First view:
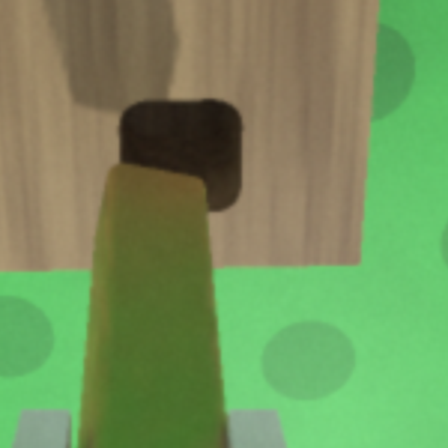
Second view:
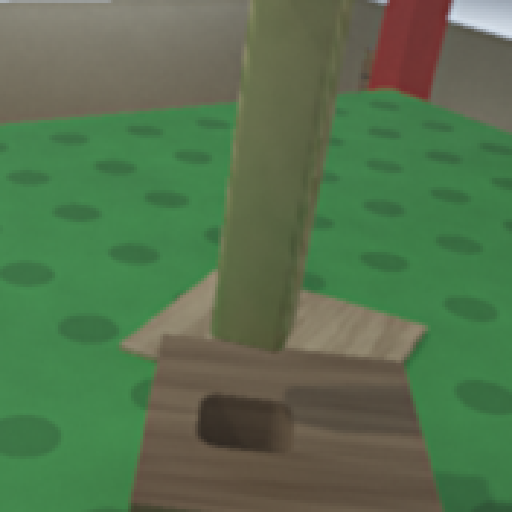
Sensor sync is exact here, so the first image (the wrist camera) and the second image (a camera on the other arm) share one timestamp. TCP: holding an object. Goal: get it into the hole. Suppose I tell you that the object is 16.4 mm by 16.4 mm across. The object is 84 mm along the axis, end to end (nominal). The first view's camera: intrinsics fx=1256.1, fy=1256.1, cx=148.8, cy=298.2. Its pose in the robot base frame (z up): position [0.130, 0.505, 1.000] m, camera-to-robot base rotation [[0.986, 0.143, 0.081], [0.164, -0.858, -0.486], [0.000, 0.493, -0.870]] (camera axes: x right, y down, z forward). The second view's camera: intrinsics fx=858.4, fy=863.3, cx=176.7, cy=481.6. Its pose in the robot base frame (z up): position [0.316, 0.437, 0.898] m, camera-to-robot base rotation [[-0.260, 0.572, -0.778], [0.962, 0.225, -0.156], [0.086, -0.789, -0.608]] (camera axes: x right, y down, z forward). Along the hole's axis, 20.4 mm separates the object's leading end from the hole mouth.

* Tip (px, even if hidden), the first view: [149, 213]
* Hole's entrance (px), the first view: [180, 157]
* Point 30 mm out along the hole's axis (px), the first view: [184, 231]
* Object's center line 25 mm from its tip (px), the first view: [149, 285]
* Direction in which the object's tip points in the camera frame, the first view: [0.00, -0.49, 0.87]
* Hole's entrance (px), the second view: [245, 422]
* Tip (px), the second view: [252, 330]
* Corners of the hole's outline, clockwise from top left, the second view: [200, 391], [291, 402], [294, 456], [194, 444]
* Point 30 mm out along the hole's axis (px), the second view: [264, 302]
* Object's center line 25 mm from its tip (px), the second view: [270, 219]
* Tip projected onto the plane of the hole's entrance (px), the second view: [240, 408]
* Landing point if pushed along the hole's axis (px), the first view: [149, 164]
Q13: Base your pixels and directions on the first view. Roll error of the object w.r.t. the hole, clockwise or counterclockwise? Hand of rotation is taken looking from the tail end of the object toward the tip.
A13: Clockwise
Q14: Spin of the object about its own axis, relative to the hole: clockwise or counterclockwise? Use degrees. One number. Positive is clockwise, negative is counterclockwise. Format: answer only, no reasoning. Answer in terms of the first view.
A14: 13
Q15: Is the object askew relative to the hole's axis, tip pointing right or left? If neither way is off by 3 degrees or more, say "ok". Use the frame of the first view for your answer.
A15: ok
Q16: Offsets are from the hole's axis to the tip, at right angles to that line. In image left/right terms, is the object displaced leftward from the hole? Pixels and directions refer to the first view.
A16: Yes
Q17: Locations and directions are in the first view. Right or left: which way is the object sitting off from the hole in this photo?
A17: left
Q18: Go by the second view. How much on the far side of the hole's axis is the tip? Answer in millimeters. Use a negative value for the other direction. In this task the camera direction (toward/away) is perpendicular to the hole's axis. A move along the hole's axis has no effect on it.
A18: 5.6
